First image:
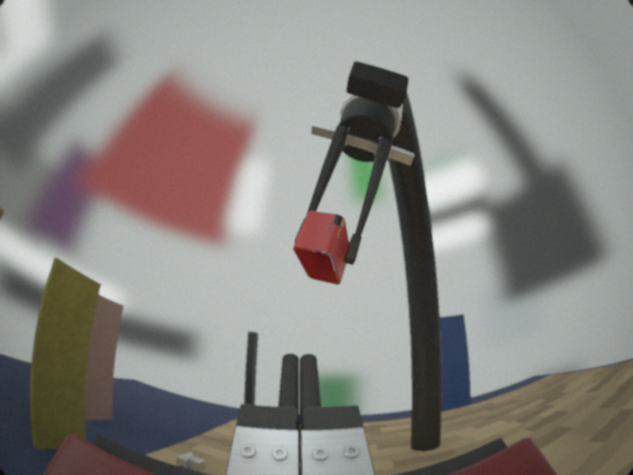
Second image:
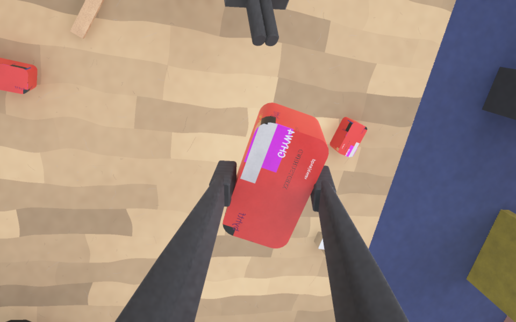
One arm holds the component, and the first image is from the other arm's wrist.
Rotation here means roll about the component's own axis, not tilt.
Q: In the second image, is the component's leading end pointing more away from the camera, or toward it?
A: Away
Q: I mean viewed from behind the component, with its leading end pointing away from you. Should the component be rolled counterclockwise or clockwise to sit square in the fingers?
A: Counterclockwise
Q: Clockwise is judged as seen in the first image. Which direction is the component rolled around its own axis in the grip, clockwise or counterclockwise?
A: Counterclockwise
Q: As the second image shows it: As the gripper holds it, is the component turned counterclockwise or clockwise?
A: Clockwise
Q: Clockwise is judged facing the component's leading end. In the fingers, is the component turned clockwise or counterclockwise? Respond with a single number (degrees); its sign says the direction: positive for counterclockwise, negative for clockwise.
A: +17
